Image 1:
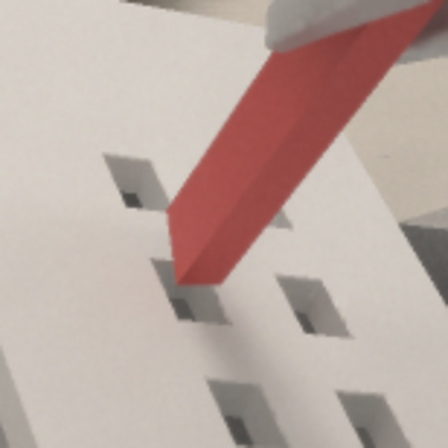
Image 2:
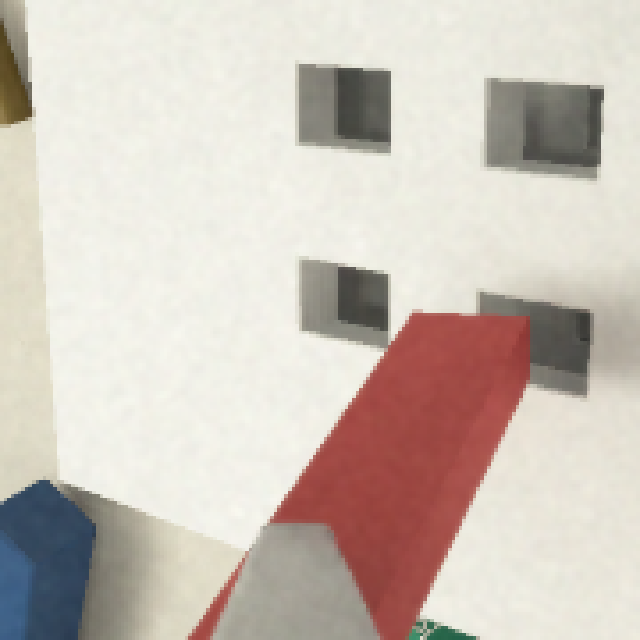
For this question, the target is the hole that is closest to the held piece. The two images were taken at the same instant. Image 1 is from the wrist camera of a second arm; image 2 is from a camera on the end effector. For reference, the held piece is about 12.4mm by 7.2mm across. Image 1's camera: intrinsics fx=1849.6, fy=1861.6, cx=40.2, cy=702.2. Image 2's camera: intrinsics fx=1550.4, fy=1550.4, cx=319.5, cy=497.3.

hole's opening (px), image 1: (190, 291)
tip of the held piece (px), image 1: (193, 248)
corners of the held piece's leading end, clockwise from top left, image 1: (166, 210), (209, 211), (220, 286), (176, 285)
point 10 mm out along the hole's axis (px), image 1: (216, 238)
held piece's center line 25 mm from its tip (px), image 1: (253, 164)
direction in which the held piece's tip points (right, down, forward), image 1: [-0.26, 0.24, 0.93]
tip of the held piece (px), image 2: (471, 346)
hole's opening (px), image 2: (532, 343)
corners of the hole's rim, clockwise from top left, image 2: (480, 292), (590, 313), (585, 397), (478, 372)
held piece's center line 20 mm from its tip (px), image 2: (424, 427)
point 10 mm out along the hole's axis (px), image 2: (472, 362)
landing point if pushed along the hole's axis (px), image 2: (498, 337)
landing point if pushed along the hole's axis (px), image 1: (181, 273)

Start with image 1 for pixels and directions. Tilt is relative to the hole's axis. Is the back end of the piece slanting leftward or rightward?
It slants rightward.

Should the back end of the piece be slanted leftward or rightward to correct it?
It should be slanted leftward.

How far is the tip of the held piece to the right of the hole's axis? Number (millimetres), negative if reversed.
-2.5

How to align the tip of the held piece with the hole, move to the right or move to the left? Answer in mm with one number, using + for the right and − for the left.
+2.5

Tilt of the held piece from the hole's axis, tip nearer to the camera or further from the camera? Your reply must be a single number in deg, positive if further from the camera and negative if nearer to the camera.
+26

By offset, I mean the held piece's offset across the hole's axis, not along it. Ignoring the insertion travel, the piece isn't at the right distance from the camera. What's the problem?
It's too far from the camera.

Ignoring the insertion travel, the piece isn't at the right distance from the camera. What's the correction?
Bring it closer to the camera.
